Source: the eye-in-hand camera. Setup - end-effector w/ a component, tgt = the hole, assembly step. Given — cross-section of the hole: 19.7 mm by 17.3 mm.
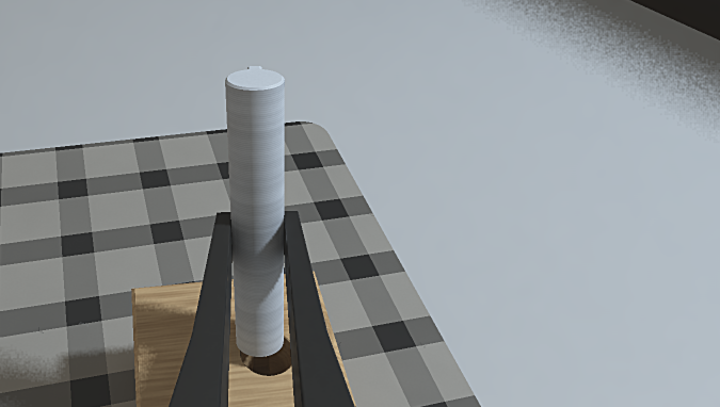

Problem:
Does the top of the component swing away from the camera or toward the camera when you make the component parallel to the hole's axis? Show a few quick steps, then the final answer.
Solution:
Tip at (259, 342)
50 mm back along its center line: (257, 206)
If it were straight, that would be at (267, 226)
The difference has a component of 22.5 px away from the camera
At about 2.38 px/mm, that's 22.5 / 2.38 = 9.5 mm
Its top leans asin(9.5 / 50) = 11° that way, so its tip points toward the camera
Final answer: toward

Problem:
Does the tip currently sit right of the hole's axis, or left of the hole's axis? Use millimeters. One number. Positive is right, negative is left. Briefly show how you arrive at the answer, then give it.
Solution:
Tip at (259, 342), hole at (267, 352)
Gap along the axis ≈ 2.9 mm
Pushed straight in, it lands at (259, 347)
Its miss has a component of 8.8 px left
Scale that way ≈ 3.1 px/mm
Offset = 8.8 / 3.1 = 2.8 mm
Final answer: -2.8

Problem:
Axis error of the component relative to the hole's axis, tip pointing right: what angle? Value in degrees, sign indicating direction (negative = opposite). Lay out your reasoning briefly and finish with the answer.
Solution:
Tip at (259, 342)
50 mm back along its center line: (257, 206)
If it were straight, that would be at (267, 226)
The difference has a component of 12.0 px left
At about 3.61 px/mm, that's 12.0 / 3.61 = 3.3 mm
Its top leans asin(3.3 / 50) = 4° that way, so its tip points right
Final answer: 4

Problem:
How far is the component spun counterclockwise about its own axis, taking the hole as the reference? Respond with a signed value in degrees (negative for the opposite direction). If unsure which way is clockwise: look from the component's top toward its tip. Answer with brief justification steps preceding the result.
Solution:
Across its tip, its midline runs from (238, 342) to (281, 341)
Matched to the hole, that would run from (238, 344) to (281, 339)
So it's rolled about 9° clockwise
Final answer: -9

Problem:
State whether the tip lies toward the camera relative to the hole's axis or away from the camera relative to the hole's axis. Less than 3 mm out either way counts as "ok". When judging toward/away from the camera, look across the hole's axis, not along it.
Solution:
ok

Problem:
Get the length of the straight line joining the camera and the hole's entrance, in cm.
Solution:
22.5 cm

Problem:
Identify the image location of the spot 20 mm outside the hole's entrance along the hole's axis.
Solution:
(271, 312)
